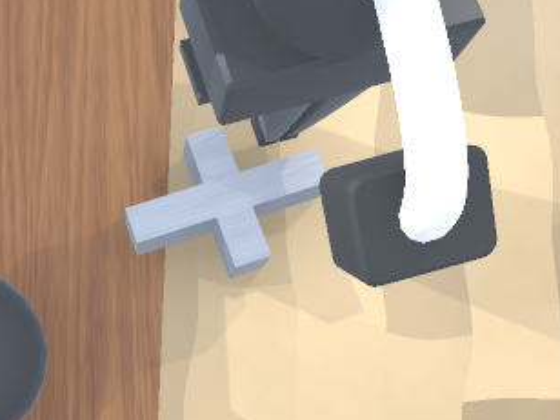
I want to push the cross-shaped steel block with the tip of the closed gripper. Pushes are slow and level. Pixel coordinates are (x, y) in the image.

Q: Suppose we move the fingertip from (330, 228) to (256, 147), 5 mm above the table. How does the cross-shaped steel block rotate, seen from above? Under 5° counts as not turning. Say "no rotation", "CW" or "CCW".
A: CCW
